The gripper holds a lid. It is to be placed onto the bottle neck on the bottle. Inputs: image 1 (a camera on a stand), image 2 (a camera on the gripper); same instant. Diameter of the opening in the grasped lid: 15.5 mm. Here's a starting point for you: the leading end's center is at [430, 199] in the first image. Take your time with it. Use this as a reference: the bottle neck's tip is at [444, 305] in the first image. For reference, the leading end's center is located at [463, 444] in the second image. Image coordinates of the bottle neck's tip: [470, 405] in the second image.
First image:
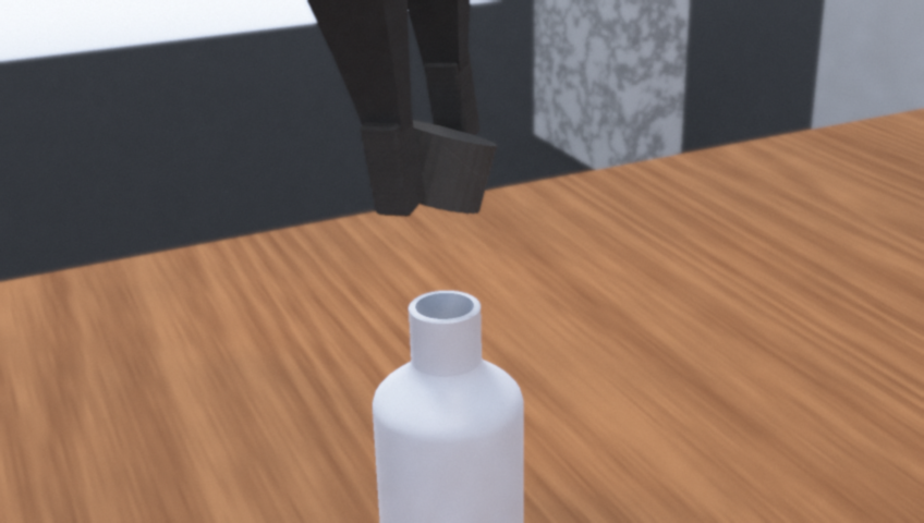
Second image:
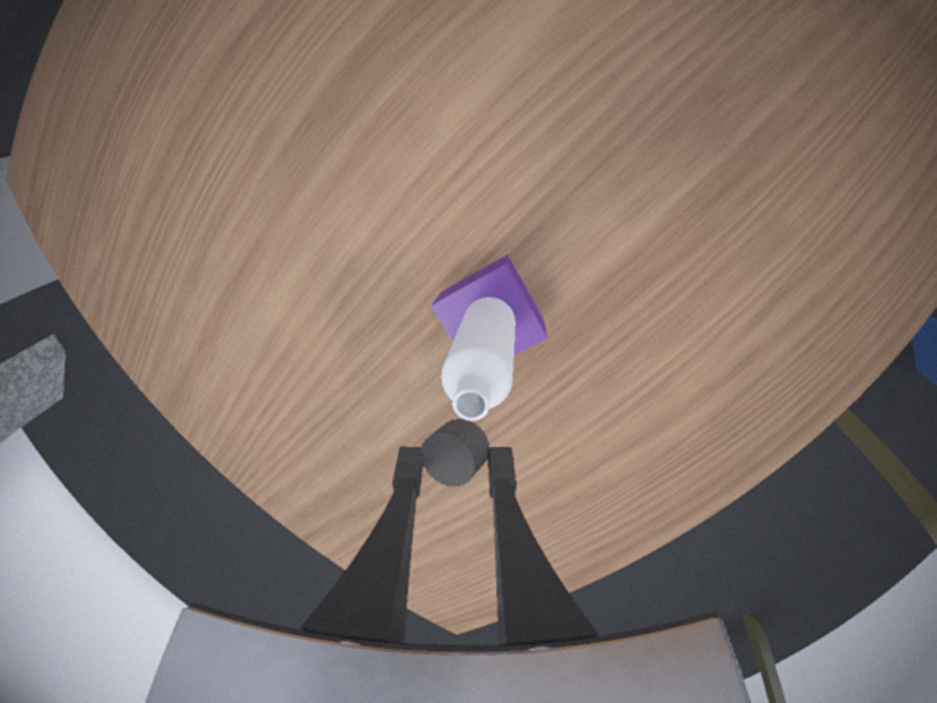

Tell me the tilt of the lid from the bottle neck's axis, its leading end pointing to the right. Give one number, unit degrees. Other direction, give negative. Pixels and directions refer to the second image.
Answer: +19
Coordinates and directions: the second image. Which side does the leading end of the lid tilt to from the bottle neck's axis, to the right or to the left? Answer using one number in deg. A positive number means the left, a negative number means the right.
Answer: -19
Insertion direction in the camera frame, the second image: [0.12, -0.40, 0.91]
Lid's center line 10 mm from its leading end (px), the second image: [450, 456]
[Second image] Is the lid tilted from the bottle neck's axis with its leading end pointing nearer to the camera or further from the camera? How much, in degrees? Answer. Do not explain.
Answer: Further, 7 degrees
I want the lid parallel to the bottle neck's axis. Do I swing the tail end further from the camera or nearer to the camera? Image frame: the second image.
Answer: Further
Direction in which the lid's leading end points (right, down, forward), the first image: [-0.25, 0.95, 0.20]
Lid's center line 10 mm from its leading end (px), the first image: [443, 148]
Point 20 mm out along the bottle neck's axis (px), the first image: [441, 212]
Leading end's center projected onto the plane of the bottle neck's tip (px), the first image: [434, 305]
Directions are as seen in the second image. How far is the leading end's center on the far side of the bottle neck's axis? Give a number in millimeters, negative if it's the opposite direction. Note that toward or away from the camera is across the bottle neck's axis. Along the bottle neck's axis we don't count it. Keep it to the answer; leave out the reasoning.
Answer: +2
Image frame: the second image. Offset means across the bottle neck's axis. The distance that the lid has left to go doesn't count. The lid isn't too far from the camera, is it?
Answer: Yes, it is.
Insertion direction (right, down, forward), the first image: [0.02, 0.91, 0.41]
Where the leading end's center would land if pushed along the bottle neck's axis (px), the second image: [471, 409]
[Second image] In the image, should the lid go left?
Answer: Yes
